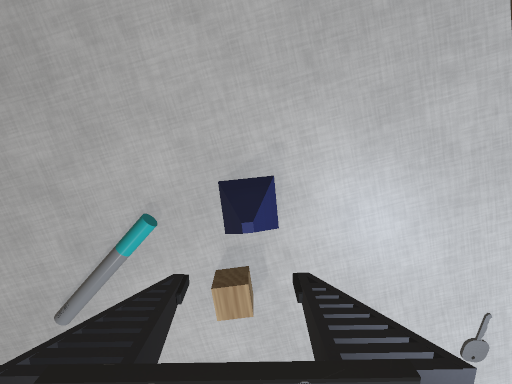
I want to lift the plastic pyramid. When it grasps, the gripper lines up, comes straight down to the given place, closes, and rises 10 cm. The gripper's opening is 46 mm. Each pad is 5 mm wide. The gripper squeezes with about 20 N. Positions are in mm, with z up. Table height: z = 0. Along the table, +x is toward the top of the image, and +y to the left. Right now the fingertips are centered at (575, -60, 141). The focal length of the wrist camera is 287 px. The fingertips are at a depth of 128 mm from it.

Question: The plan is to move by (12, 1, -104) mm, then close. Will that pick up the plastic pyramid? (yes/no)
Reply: no

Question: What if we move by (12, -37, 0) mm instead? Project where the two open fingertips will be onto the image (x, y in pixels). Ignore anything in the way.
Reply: (273, 252) and (378, 251)

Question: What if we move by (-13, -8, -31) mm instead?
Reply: (216, 270) and (297, 269)
